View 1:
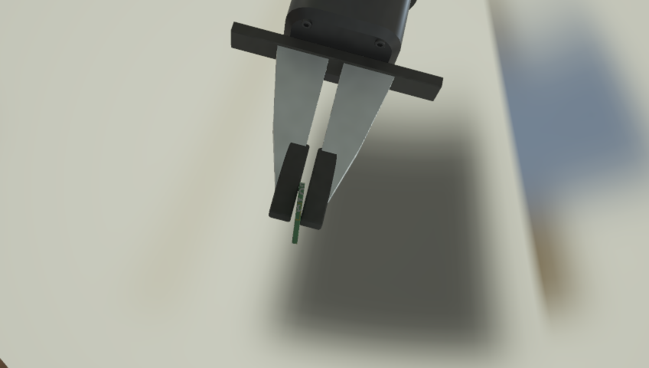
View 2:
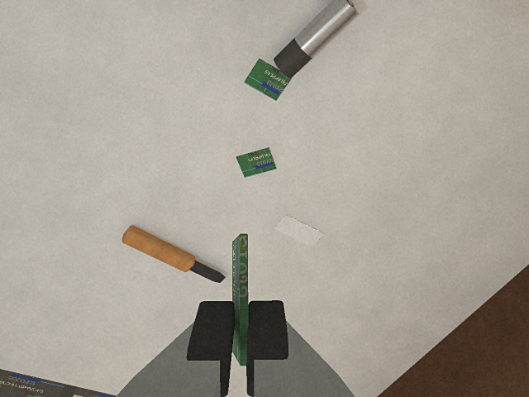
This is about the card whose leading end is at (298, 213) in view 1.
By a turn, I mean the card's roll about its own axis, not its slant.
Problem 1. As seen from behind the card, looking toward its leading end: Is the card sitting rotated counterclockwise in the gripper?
no

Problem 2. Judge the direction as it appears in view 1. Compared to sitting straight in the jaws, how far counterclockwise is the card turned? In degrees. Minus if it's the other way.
+7

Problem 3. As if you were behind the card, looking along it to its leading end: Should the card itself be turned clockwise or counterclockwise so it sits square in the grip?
counterclockwise

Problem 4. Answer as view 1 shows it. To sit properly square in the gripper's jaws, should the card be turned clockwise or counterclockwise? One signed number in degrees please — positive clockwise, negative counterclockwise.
+7
